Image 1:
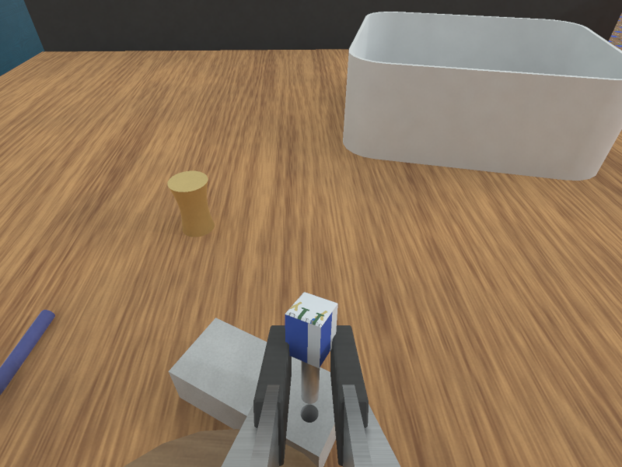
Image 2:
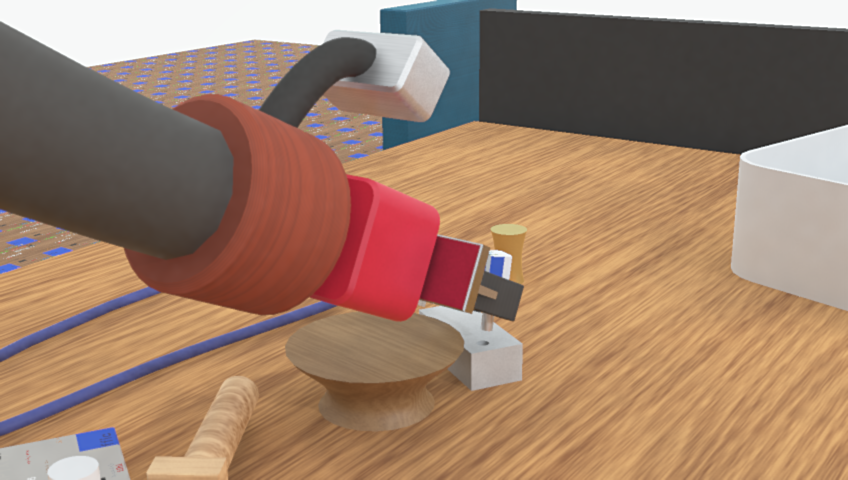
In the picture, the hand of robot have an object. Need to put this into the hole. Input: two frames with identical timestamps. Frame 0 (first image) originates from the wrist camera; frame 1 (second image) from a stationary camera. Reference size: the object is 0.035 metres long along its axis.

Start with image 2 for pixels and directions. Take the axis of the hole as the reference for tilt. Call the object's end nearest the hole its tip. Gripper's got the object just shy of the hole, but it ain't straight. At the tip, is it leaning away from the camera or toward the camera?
Toward
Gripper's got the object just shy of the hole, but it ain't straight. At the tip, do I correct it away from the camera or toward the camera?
Away
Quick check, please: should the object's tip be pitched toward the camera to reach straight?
No
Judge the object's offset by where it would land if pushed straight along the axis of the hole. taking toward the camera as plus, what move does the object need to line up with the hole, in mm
+2.1 mm
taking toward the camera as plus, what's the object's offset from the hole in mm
-2.1 mm
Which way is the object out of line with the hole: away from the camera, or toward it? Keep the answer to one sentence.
It is out of line away from the camera.
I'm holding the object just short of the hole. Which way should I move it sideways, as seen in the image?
Left.
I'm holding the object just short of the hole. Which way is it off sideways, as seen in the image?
Right.
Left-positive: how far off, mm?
-1.6 mm
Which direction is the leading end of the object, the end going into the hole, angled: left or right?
left
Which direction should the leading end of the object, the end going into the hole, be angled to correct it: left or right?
right
